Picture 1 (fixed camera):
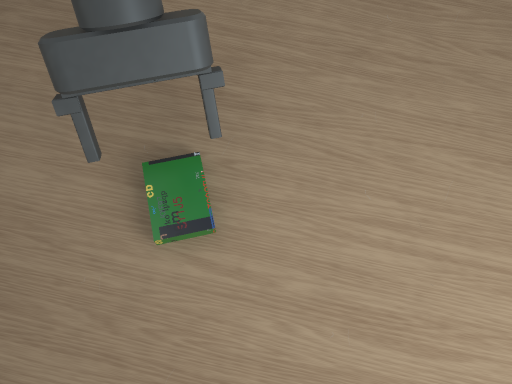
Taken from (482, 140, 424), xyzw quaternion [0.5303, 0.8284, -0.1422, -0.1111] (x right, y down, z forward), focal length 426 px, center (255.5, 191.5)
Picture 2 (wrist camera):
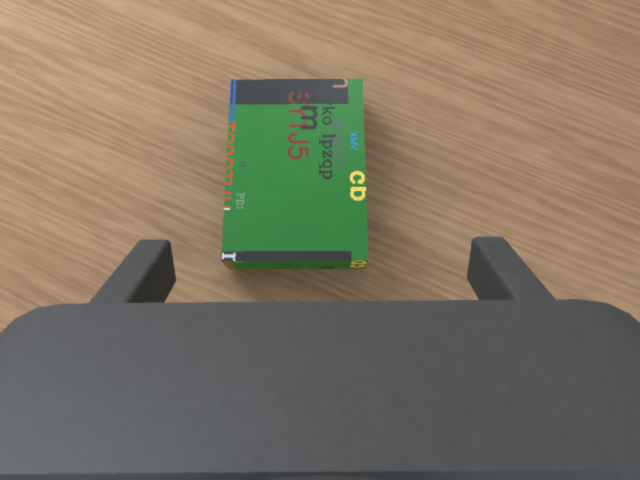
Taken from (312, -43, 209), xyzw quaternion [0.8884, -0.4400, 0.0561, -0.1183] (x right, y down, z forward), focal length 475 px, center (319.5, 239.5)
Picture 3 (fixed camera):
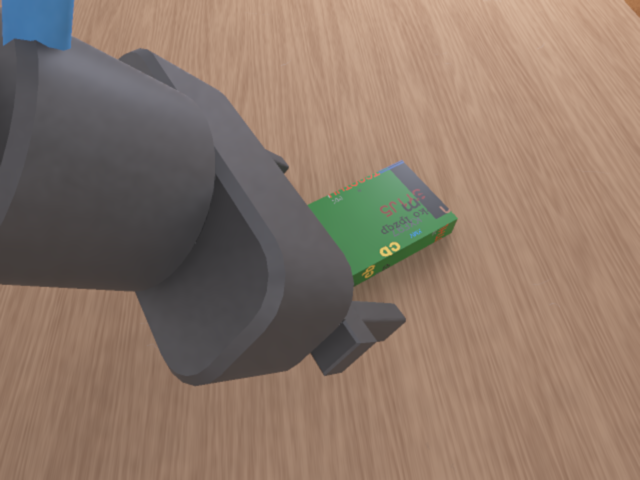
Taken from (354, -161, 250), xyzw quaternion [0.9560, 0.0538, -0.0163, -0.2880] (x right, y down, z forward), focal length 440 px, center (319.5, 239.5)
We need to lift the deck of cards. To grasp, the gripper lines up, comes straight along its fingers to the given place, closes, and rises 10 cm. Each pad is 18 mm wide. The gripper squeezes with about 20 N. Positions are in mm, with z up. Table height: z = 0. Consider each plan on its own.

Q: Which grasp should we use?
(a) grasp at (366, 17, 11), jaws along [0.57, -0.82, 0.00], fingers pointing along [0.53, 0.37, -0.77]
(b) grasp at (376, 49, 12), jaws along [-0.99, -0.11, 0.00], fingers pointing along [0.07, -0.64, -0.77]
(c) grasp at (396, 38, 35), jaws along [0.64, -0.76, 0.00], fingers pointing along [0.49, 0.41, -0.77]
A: (a)

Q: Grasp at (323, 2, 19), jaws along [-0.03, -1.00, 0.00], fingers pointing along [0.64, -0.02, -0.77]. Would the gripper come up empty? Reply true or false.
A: true

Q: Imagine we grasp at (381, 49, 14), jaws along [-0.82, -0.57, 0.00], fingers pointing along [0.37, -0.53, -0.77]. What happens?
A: A finger hits the deck of cards on the way in.

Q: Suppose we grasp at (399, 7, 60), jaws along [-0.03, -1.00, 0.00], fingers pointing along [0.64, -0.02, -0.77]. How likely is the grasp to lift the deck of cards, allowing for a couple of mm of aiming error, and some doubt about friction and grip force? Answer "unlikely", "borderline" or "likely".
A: unlikely

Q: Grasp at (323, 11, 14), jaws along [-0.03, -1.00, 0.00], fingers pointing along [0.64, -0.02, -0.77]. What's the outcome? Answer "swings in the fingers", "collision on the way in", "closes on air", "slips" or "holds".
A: slips

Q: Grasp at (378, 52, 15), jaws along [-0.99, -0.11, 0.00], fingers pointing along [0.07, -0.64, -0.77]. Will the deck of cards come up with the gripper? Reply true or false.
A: false

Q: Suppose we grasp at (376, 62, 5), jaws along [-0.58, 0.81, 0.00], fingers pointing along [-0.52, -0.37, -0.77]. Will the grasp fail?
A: Yes
